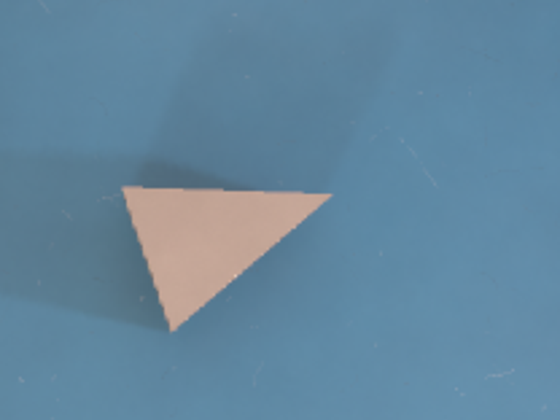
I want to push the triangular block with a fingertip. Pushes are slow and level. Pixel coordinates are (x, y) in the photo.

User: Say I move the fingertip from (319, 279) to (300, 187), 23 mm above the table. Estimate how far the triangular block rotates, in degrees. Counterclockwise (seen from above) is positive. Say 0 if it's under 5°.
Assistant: 21
